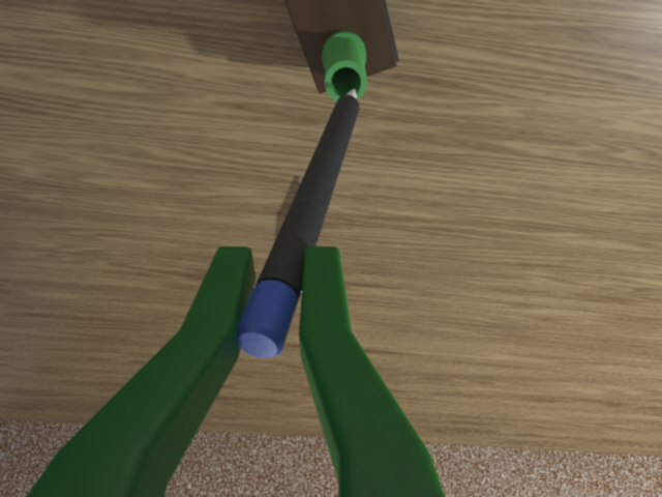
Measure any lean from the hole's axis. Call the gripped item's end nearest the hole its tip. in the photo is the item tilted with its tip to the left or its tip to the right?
right

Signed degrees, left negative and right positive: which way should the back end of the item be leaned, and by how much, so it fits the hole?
+10°

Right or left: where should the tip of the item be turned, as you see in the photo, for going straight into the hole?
left

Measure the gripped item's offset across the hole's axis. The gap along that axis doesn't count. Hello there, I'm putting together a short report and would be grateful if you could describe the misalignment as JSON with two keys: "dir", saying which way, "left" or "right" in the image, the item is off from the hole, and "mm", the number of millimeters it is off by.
{"dir": "right", "mm": 3.3}

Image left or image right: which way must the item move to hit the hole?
Image left

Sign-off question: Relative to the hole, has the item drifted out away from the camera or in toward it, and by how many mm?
Out away from the camera, 2.3 mm
